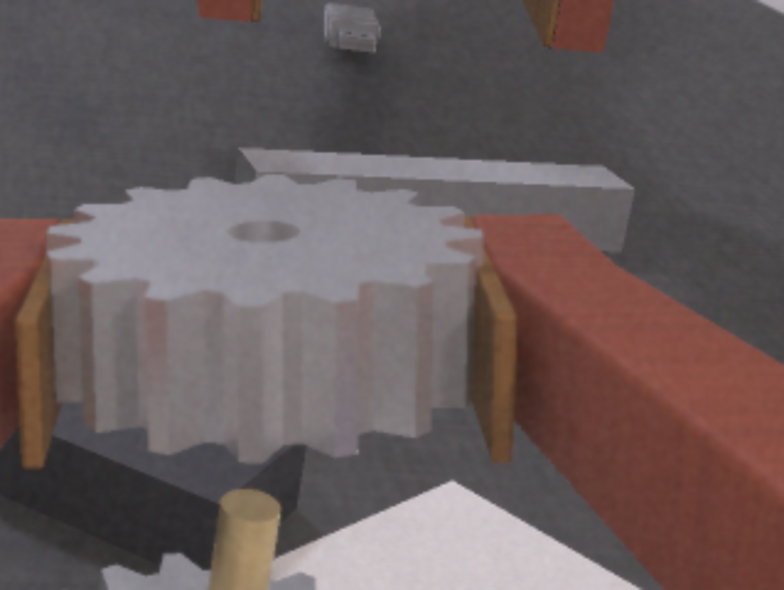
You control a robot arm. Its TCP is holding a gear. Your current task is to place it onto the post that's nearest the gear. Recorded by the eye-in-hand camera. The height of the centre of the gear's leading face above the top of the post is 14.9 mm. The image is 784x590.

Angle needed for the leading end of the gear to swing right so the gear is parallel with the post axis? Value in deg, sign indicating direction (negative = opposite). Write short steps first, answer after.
Leading end at [264, 367]
10 mm back along its center line: [264, 268]
If it were straight, that would be at [279, 271]
The difference has a component of 15.3 px left
At about 10.56 px/mm, that's 15.3 / 10.56 = 1.4 mm
Its tail end leans asin(1.4 / 10) = 8° that way, so its leading end points right
Answer: -8
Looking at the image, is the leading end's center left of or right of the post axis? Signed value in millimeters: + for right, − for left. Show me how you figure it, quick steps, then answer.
Leading end at [264, 367], post at [250, 505]
Gap along the axis ≈ 14.9 mm
Pushed straight on, it lands at [244, 504]
Its miss has a component of 6.2 px left
Scale that way ≈ 10.13 px/mm
Offset = 6.2 / 10.13 = 0.6 mm
Answer: -0.6
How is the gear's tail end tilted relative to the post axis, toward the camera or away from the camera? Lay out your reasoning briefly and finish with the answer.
If it were straight, the gear would be seen about 65° from end-on
It's seen about 68° from end-on
Its tail end leans 68 - 65 = 3° away from the camera, so its leading end points toward the camera
Answer: away
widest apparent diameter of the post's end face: 61 px
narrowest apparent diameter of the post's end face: 32 px
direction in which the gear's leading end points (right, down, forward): [0.01, 0.98, 0.20]
